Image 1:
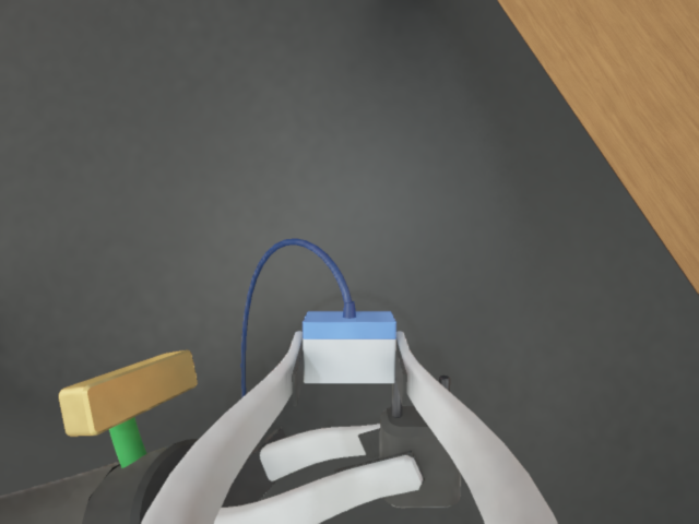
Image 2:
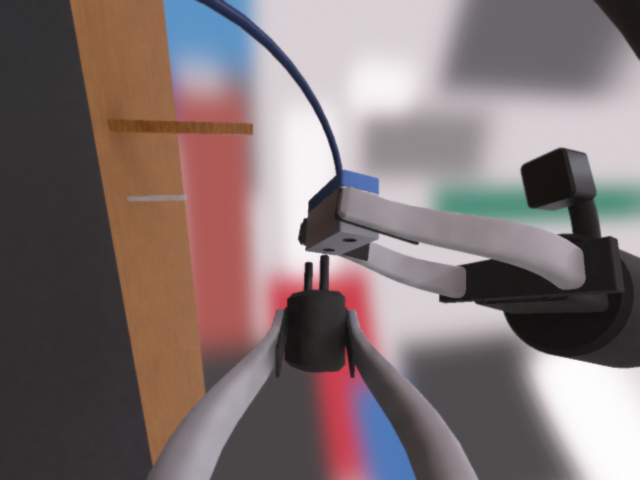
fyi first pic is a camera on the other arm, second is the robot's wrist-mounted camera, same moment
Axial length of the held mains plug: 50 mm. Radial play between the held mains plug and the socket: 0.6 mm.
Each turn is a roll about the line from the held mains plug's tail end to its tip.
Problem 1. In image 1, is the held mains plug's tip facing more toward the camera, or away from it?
Toward

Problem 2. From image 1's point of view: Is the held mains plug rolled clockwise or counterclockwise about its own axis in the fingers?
Counterclockwise
